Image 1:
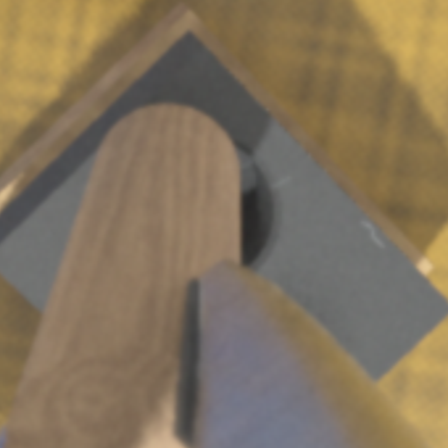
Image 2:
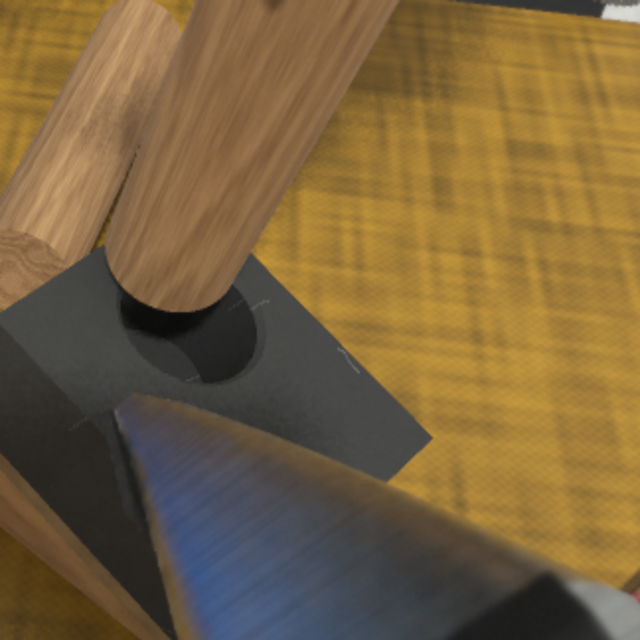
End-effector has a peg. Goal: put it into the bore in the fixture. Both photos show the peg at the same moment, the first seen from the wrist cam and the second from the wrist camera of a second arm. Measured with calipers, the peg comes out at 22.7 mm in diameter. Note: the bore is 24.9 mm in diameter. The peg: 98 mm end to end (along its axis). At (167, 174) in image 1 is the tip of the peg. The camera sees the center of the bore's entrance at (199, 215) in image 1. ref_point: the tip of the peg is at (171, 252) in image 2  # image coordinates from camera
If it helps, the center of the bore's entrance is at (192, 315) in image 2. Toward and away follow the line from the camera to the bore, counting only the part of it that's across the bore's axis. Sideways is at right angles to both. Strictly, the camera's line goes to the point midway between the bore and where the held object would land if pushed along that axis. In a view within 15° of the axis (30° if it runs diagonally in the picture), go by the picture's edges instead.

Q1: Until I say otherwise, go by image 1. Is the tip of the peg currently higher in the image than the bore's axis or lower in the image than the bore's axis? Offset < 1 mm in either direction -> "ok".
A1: Higher
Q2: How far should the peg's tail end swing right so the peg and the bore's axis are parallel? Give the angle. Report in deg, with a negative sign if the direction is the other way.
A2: 7
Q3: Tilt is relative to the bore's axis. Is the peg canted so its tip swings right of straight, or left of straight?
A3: Right
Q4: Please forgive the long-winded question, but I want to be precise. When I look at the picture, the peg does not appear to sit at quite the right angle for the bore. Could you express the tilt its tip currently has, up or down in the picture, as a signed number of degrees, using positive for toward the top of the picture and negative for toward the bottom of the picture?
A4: +5°
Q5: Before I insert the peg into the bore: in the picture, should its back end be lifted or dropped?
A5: Lifted
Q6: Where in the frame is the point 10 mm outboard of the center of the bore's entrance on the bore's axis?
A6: (205, 228)
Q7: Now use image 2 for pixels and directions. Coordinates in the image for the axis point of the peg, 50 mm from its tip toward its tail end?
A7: (270, 48)
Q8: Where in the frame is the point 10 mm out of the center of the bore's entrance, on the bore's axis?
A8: (215, 282)
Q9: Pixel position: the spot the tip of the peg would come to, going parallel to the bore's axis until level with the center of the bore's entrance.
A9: (159, 272)
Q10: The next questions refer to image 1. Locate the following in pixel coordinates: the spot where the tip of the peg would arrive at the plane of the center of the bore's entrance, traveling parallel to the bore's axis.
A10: (164, 167)
